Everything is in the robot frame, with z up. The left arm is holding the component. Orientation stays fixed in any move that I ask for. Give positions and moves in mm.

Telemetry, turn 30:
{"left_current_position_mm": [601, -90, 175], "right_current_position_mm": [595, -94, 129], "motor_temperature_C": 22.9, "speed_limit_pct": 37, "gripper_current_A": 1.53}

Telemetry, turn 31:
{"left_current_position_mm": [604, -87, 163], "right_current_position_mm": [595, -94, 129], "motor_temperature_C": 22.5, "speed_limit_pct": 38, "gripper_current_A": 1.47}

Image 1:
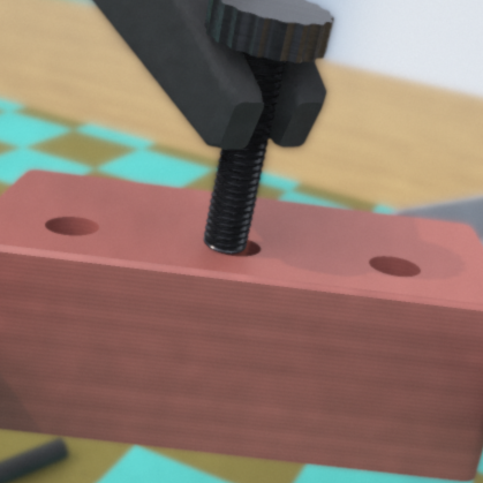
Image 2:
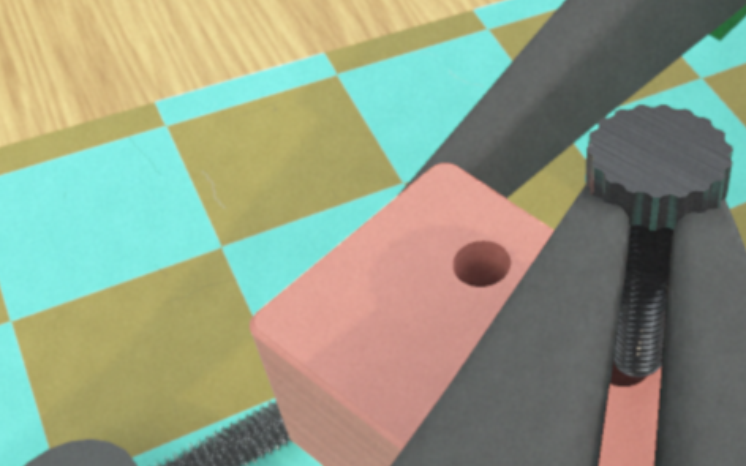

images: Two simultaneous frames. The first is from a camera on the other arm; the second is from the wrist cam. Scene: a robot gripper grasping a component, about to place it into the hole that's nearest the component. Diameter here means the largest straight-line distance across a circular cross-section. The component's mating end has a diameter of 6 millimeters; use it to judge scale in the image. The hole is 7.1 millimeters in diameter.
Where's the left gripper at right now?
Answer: [604, -87, 163]
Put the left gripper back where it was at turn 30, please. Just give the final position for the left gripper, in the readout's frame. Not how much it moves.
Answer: [601, -90, 175]
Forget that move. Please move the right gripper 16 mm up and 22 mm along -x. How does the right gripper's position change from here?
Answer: [-22, 0, 16]
